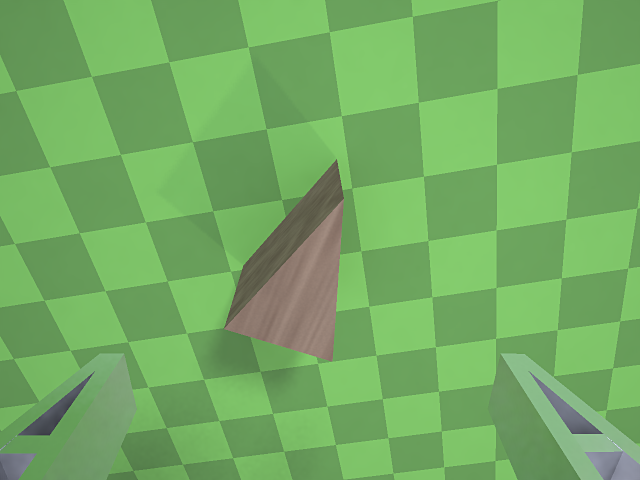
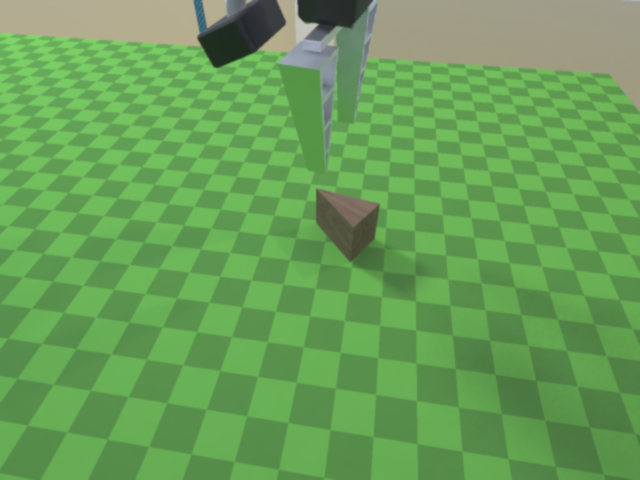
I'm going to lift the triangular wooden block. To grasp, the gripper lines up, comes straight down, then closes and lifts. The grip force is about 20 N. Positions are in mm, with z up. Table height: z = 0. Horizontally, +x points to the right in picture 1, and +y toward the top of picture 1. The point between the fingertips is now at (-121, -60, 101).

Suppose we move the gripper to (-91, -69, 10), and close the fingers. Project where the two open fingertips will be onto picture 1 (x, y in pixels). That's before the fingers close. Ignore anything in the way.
(302, 231) and (482, 232)

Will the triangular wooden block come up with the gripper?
No

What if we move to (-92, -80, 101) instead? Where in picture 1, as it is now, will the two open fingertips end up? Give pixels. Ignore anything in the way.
(285, 453) and (612, 452)

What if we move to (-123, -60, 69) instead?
(170, 293) and (441, 294)

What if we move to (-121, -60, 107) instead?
(116, 409) and (507, 408)

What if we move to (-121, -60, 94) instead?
(142, 359) and (482, 360)

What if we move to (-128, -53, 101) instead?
(88, 354) and (465, 354)

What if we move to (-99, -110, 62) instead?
(274, 414) and (492, 414)
